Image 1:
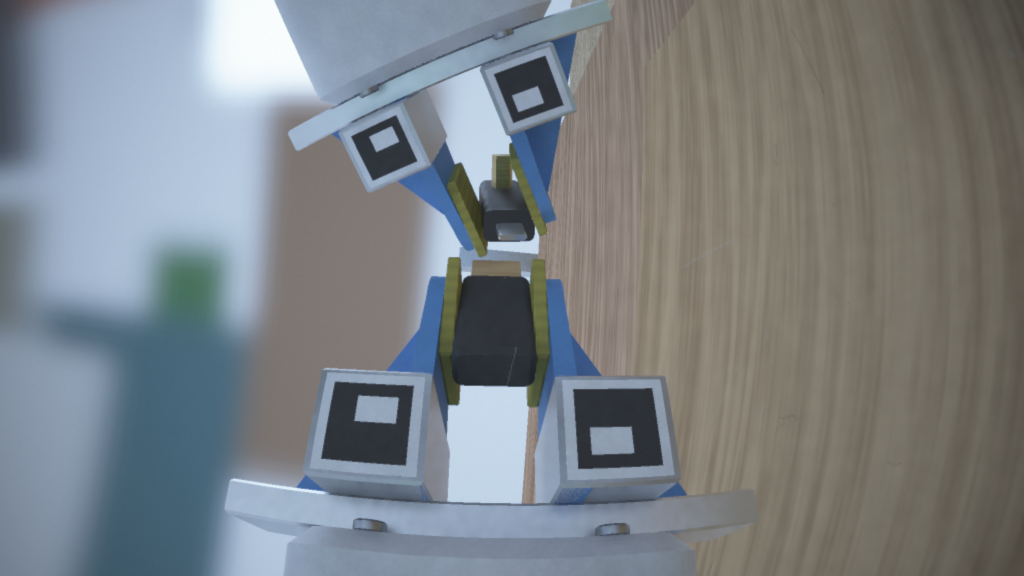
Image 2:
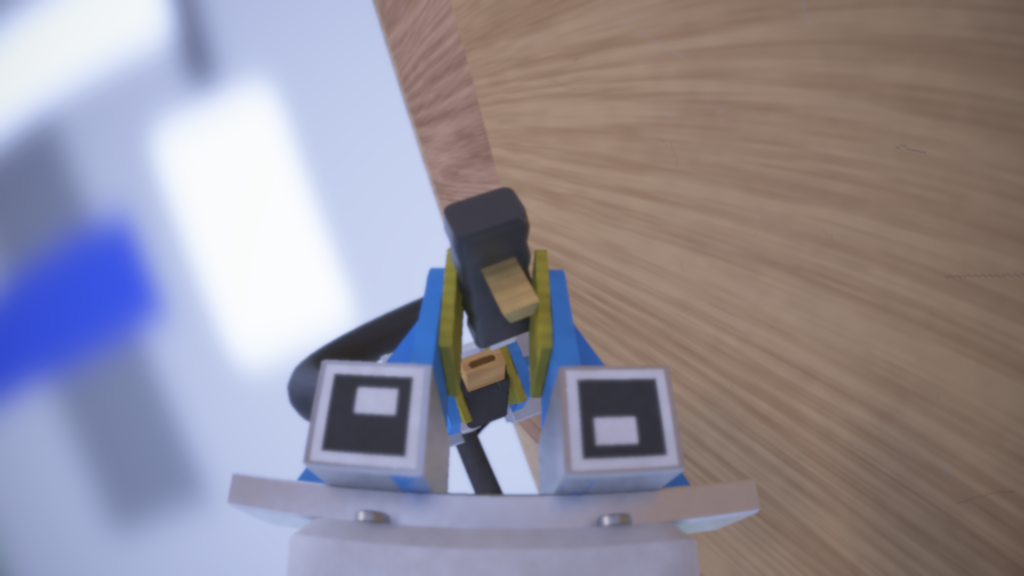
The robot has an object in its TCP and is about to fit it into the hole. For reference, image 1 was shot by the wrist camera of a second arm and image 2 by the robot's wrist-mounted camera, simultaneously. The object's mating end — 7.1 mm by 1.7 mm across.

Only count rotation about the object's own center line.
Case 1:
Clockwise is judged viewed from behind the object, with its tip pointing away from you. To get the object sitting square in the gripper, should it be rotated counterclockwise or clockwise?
Clockwise
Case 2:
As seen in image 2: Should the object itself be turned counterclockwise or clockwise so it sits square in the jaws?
Clockwise
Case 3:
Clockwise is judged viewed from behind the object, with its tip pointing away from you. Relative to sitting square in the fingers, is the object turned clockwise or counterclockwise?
Counterclockwise
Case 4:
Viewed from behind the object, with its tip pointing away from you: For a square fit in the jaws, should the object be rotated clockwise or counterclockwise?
Clockwise
